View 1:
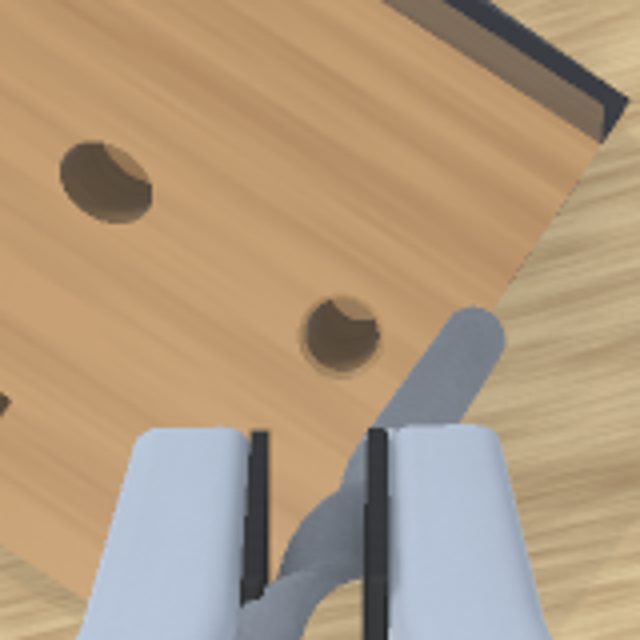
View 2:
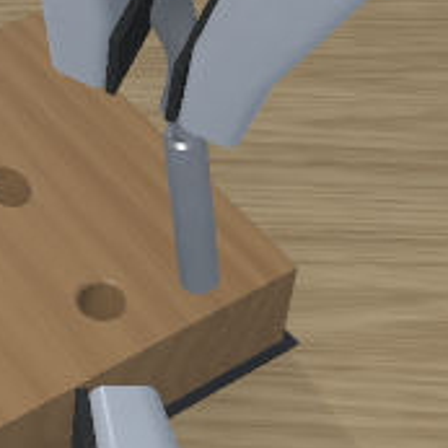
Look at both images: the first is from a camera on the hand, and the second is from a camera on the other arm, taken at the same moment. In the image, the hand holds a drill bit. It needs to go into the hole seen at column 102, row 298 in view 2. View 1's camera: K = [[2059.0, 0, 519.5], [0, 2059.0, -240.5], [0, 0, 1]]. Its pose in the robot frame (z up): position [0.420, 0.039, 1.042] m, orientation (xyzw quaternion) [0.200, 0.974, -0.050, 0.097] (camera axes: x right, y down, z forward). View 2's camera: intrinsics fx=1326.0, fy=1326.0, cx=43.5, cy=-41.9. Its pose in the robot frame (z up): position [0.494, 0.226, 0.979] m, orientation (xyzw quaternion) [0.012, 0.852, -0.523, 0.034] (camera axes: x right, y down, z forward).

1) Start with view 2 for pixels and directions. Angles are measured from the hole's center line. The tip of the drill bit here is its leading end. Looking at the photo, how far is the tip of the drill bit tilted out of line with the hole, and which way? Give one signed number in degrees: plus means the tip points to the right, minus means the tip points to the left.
9.8°
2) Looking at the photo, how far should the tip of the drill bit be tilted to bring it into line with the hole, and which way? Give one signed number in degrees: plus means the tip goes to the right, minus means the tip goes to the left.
-9.8°
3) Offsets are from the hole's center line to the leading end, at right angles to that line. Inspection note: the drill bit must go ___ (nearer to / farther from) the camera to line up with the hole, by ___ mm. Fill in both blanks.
Farther from, 0.8 mm
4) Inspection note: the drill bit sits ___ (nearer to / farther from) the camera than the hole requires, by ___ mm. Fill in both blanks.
Nearer to, 0.8 mm
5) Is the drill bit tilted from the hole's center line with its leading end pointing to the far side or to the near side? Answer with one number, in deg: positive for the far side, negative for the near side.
-0.4
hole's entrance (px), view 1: x=341, y=337
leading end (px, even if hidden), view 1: x=476, y=335
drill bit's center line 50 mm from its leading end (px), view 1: x=321, y=564
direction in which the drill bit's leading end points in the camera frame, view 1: [0.22, -0.08, 0.97]
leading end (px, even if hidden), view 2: x=199, y=281
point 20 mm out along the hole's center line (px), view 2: x=109, y=213
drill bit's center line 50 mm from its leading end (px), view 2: x=174, y=32
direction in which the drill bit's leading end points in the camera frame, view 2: [0.13, 0.82, 0.55]
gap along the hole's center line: 8.4 mm
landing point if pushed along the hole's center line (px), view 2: x=194, y=316
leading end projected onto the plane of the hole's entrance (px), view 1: x=482, y=309
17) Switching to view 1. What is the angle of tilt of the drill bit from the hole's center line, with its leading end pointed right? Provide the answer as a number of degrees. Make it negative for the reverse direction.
8.4
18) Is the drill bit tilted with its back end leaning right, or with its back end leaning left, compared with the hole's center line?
left
